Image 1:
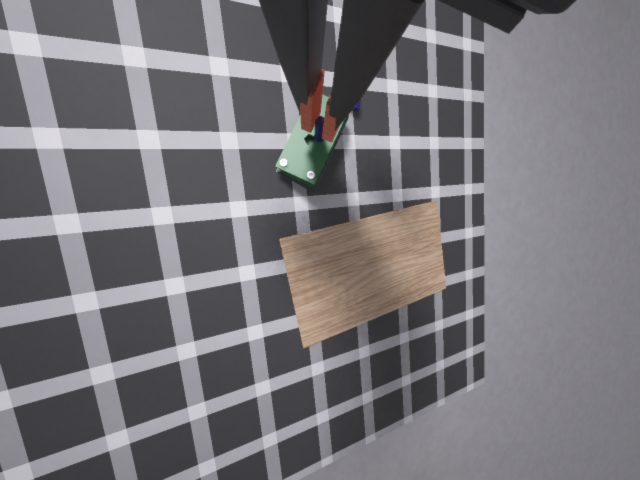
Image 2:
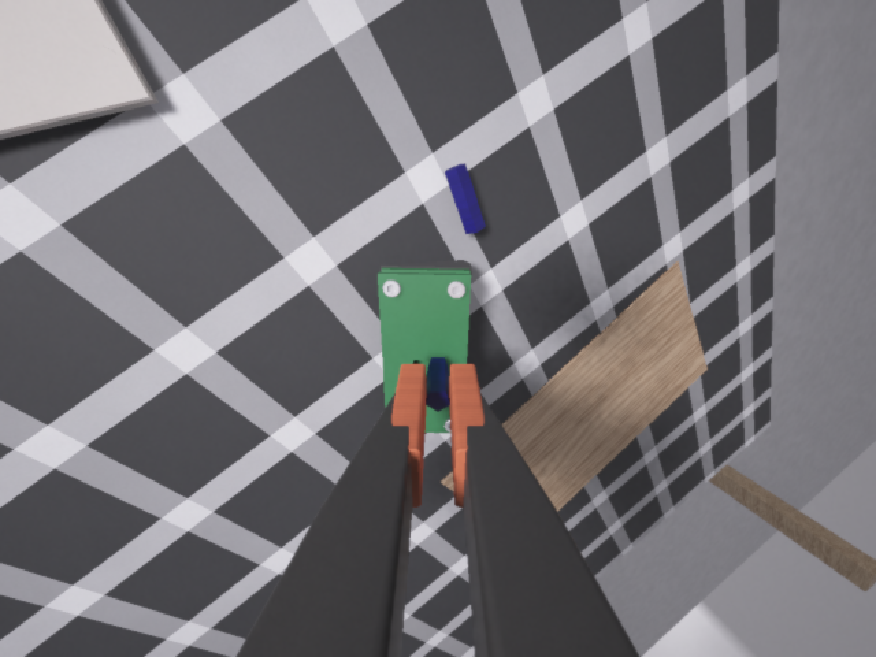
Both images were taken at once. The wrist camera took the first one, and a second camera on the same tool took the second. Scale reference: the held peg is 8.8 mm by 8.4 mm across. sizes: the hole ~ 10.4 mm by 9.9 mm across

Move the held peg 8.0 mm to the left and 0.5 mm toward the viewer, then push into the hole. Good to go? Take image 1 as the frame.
Yes. It's already straight, so go ahead.
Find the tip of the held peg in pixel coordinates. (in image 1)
[319, 137]
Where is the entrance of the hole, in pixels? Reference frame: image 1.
[310, 139]
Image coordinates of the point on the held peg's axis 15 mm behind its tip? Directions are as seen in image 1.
[320, 128]
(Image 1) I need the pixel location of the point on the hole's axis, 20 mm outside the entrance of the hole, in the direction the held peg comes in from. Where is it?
[309, 127]
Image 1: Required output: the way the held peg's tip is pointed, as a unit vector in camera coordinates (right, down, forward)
[-0.05, 0.06, 1.00]
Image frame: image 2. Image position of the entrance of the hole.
[421, 369]
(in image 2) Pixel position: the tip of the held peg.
[438, 364]
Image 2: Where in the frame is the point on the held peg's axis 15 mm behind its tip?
[438, 384]
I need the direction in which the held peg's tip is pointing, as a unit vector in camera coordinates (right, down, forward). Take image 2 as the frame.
[0.00, -0.39, 0.92]
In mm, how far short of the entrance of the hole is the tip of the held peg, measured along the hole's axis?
2.4 mm
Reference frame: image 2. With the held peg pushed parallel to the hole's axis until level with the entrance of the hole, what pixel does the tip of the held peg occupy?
[438, 362]
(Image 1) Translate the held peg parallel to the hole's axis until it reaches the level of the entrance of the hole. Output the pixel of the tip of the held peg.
[319, 139]
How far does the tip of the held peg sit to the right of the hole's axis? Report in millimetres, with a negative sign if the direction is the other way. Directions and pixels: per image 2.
+6.8
